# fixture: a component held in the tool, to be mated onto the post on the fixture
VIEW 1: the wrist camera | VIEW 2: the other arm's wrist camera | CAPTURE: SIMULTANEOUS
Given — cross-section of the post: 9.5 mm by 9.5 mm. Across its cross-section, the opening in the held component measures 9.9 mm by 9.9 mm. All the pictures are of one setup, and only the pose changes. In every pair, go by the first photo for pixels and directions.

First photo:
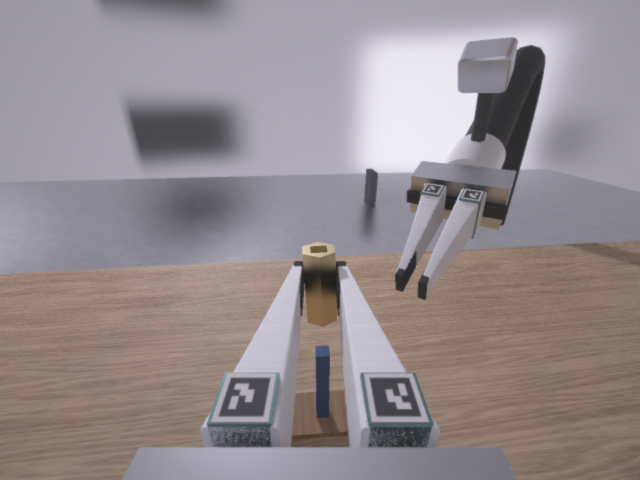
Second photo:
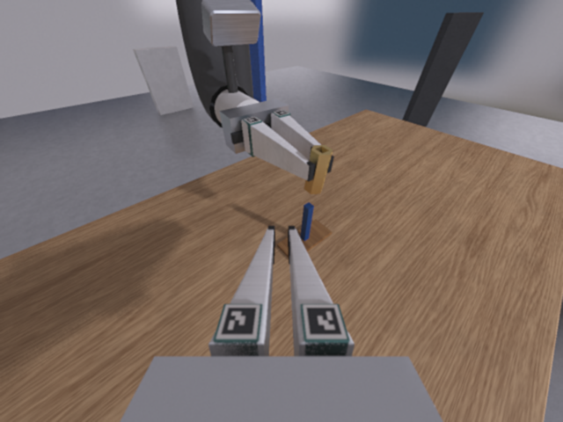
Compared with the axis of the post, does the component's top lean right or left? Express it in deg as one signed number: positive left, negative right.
+3
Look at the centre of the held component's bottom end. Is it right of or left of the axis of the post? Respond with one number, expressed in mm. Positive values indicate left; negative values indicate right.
+0.6
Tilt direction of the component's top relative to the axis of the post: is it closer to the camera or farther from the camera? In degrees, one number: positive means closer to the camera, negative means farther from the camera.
-3
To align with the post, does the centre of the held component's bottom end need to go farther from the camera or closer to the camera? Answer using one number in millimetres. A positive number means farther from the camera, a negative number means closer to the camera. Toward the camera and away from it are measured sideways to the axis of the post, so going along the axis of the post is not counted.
-2.7
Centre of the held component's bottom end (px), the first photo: [321, 316]
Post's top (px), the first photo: [322, 350]
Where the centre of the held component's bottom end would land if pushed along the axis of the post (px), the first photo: [321, 347]

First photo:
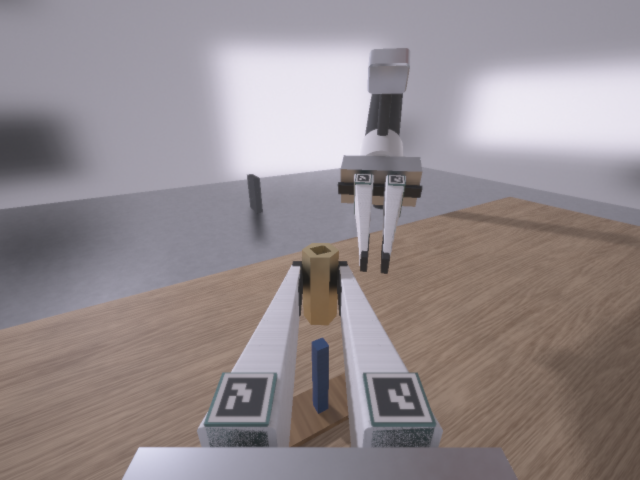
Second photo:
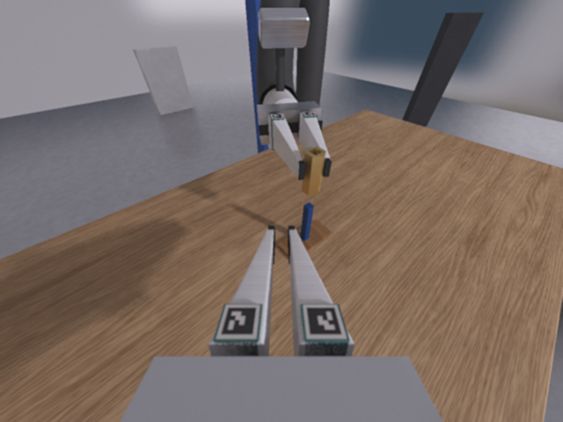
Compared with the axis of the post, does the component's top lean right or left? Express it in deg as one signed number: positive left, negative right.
-1
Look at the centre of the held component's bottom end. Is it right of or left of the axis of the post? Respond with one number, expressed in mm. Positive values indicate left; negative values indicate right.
-0.1
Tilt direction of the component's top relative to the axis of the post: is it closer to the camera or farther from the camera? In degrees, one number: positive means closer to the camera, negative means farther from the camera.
0
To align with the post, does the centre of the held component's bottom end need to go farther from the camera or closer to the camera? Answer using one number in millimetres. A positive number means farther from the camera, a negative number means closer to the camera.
0.0
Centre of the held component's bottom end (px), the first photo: [320, 315]
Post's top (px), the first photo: [320, 343]
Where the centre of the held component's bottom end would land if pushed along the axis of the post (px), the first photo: [320, 343]

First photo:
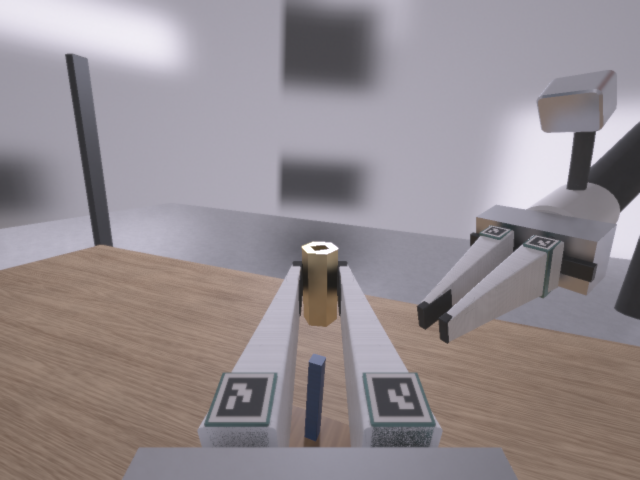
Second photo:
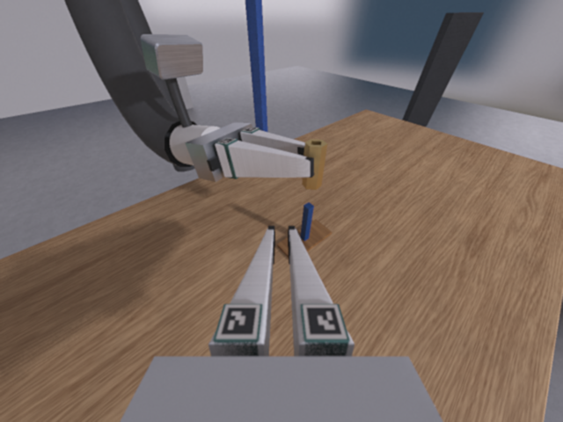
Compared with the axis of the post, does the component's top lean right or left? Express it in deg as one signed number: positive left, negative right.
+4
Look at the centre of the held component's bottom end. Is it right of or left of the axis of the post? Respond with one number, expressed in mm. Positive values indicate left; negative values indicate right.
0.0
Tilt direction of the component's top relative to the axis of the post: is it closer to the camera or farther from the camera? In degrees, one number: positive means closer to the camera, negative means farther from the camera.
+3
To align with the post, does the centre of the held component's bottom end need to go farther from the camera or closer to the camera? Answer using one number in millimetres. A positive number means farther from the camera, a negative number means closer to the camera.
0.0
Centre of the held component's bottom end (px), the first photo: [320, 317]
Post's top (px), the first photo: [317, 359]
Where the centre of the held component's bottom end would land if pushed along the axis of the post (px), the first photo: [317, 359]

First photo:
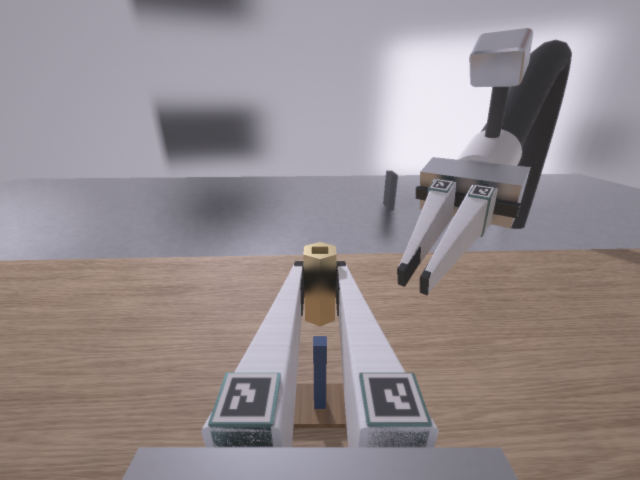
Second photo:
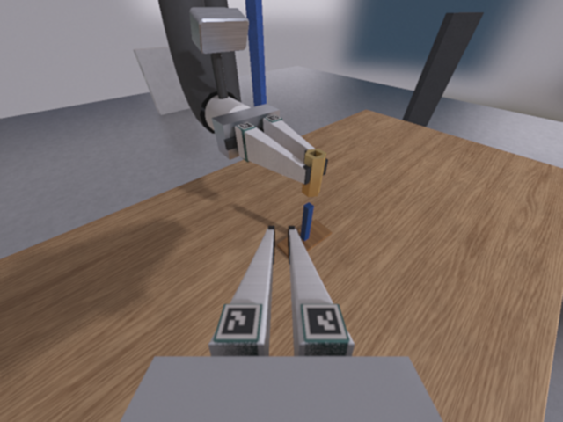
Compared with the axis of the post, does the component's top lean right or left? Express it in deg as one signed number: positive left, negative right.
0
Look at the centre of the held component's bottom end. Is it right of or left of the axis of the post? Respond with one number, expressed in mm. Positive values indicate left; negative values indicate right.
0.0
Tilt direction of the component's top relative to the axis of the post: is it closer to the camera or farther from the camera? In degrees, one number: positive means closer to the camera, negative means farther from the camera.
0
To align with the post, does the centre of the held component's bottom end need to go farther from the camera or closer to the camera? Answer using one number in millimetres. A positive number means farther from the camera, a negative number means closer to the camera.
0.0
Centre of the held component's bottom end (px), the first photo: [320, 315]
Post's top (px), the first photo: [320, 341]
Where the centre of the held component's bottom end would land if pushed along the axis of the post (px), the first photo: [320, 341]

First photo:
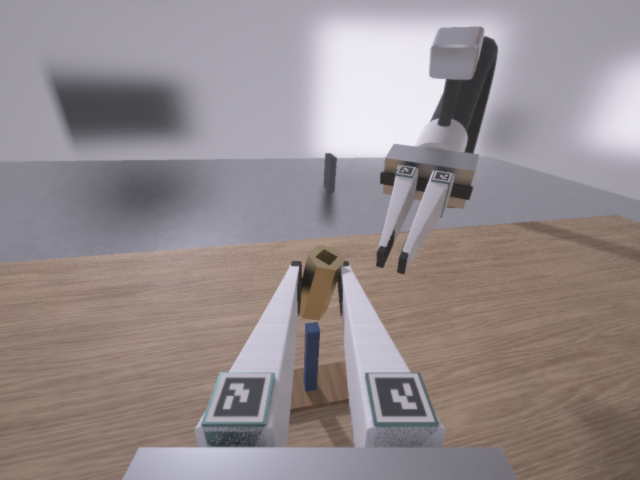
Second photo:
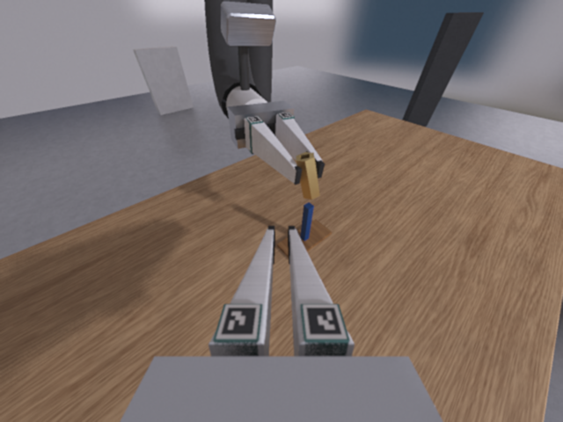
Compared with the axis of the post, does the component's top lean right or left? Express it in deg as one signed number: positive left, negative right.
-9
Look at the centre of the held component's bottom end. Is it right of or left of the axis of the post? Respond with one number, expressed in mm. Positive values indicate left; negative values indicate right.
+1.5
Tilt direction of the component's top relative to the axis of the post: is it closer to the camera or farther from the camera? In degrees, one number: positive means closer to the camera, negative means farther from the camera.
+11
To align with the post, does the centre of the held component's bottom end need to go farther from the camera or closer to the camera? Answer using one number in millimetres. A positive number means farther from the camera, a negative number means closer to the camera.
-0.1
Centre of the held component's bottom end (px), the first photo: [311, 308]
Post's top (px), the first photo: [312, 327]
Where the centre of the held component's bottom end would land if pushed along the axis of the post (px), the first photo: [310, 327]
